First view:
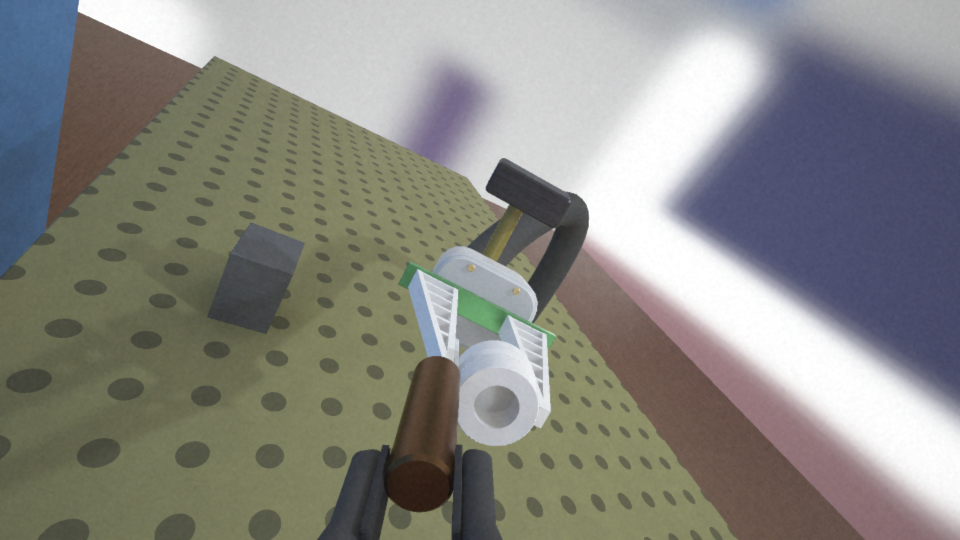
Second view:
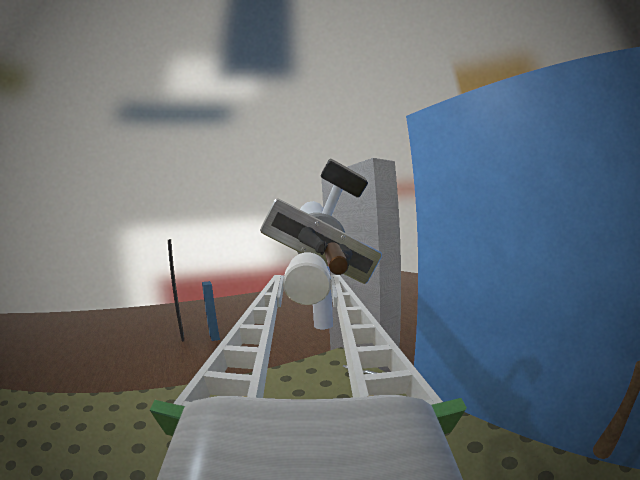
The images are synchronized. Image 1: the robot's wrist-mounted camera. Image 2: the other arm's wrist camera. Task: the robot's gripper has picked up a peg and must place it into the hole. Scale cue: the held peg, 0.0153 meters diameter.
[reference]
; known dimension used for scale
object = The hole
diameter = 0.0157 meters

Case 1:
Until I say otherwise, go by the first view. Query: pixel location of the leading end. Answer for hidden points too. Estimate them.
(437, 375)

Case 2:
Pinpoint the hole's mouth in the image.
(496, 407)

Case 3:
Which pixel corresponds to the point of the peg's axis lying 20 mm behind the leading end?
(431, 412)

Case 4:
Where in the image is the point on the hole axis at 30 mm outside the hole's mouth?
(503, 462)

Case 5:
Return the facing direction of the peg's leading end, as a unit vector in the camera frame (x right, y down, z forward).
[0.00, -0.25, 0.97]

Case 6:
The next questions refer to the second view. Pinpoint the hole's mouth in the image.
(307, 270)

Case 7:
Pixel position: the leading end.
(339, 266)

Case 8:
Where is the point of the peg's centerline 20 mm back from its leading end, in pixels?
(335, 258)

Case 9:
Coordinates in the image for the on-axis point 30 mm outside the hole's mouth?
(308, 255)

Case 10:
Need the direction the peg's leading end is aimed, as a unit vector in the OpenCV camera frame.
[0.04, 0.21, -0.98]

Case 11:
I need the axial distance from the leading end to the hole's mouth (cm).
0.4

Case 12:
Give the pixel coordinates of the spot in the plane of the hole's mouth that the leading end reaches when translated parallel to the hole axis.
(339, 268)

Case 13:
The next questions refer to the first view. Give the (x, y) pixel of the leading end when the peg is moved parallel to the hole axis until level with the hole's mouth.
(438, 371)

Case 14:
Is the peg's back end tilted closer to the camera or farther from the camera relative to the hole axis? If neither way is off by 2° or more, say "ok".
Farther

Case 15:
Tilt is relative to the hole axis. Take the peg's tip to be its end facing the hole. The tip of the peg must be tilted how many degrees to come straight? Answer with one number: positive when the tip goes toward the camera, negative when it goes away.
-6°

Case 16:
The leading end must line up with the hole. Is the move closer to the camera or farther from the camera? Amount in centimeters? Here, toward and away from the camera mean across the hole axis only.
1.3 cm farther

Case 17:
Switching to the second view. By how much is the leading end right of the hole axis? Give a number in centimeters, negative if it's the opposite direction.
2.4

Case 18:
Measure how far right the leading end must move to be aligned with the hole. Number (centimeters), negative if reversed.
-2.4

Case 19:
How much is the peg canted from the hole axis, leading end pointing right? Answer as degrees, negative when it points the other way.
3

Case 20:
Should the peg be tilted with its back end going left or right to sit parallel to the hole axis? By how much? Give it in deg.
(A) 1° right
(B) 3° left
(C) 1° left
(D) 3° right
D
